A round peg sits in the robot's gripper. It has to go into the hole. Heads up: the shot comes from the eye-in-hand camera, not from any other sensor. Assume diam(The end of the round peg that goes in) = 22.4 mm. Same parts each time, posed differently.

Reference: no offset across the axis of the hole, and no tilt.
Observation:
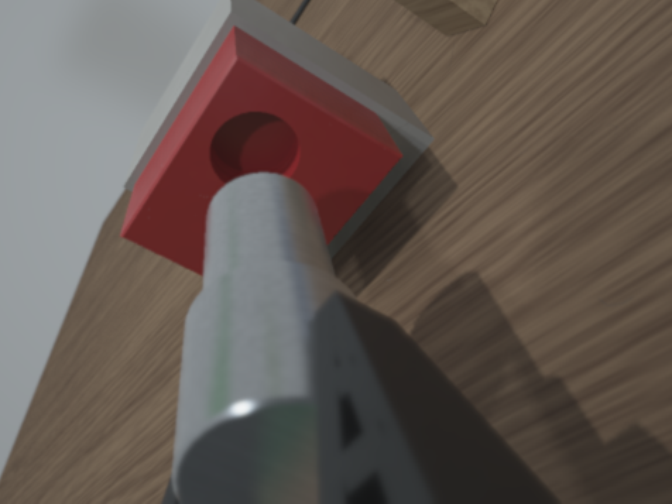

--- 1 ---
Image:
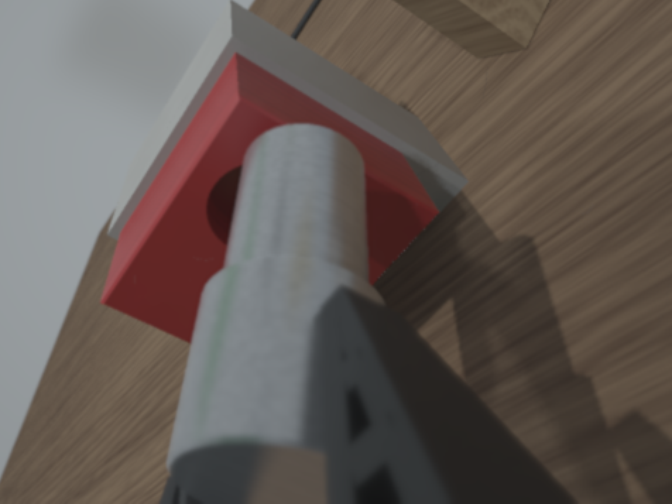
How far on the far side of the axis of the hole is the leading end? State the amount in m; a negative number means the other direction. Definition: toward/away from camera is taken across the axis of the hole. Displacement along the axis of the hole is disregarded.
-0.011
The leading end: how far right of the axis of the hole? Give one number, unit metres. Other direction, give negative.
0.010
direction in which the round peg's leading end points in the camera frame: [0.15, -0.67, 0.72]

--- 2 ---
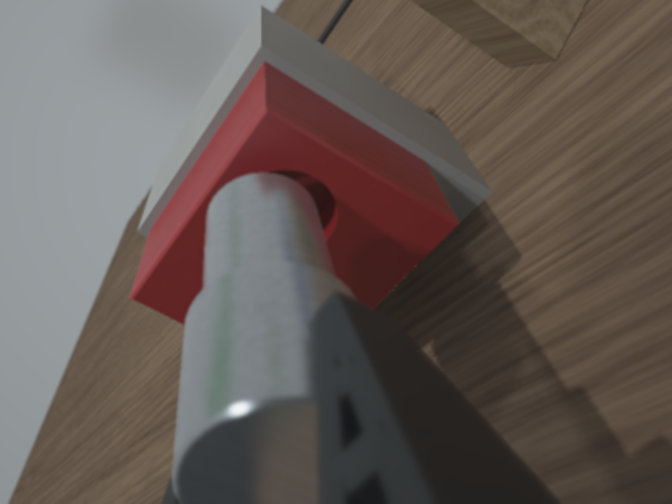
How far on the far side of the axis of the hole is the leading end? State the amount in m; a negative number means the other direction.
-0.004
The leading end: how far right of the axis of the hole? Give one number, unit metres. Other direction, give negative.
-0.005
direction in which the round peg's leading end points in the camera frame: [0.00, -0.46, 0.89]
